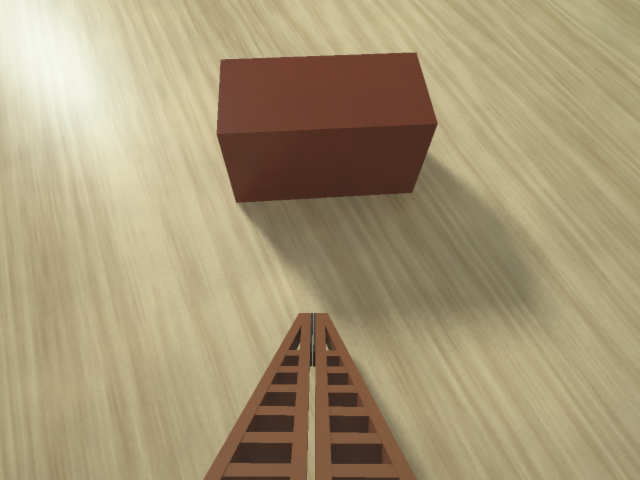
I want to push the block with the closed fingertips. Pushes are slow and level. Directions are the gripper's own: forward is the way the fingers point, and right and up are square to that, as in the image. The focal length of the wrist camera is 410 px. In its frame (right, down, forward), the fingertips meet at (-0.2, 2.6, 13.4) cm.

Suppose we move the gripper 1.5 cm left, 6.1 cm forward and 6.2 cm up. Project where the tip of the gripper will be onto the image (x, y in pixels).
(280, 123)

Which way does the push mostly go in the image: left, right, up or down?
up

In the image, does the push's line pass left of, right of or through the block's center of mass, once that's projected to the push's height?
Left of it

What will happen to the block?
It slides, and turns clockwise by about 45° (seen from above).
